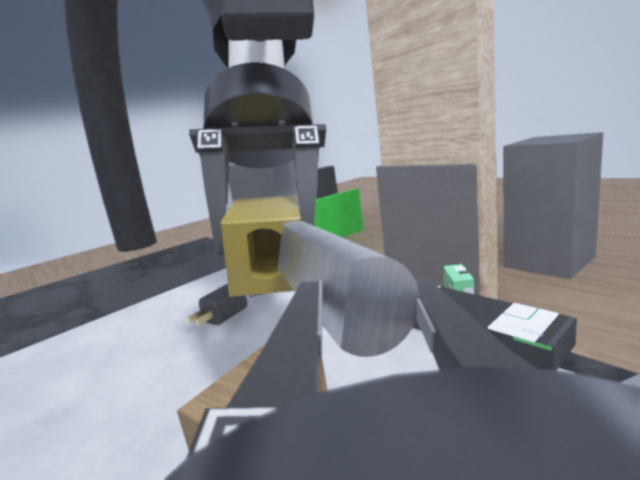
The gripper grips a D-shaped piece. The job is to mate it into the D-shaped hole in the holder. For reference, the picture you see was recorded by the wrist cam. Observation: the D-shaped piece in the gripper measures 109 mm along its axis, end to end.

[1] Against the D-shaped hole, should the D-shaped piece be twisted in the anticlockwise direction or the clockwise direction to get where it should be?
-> anticlockwise
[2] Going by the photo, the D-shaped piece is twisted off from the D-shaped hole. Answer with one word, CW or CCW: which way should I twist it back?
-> CCW
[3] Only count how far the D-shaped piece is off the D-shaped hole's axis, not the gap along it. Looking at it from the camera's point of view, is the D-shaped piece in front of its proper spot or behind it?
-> front
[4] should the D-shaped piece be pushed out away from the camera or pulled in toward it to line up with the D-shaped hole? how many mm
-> pushed out away from the camera, 6 mm
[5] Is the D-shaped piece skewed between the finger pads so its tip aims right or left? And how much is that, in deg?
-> Left, 17°
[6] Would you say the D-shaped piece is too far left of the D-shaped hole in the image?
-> No
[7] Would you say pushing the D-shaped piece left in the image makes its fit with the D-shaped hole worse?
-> No
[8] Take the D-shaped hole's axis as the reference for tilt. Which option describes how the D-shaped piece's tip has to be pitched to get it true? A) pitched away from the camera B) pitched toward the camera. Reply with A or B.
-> B
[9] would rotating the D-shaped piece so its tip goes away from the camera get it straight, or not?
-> no
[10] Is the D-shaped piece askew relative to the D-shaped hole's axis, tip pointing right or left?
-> Left
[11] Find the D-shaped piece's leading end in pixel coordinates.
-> (295, 248)
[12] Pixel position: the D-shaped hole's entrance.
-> (264, 254)
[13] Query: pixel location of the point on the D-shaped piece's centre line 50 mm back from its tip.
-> (319, 266)
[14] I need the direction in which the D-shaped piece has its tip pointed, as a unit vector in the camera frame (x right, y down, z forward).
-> [-0.28, -0.15, 0.95]
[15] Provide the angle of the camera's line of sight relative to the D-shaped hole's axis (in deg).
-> 17°
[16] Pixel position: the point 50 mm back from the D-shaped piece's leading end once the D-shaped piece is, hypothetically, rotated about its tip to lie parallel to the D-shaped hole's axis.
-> (301, 279)
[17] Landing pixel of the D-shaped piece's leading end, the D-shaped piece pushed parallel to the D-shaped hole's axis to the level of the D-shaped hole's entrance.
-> (294, 244)
